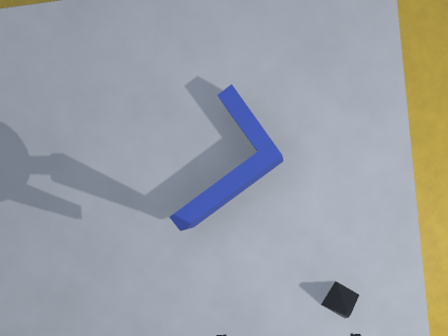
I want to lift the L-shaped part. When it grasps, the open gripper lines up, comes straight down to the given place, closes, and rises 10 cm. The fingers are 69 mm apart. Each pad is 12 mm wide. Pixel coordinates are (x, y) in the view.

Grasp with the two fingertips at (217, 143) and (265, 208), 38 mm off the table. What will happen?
The fingers miss it, and close on air.
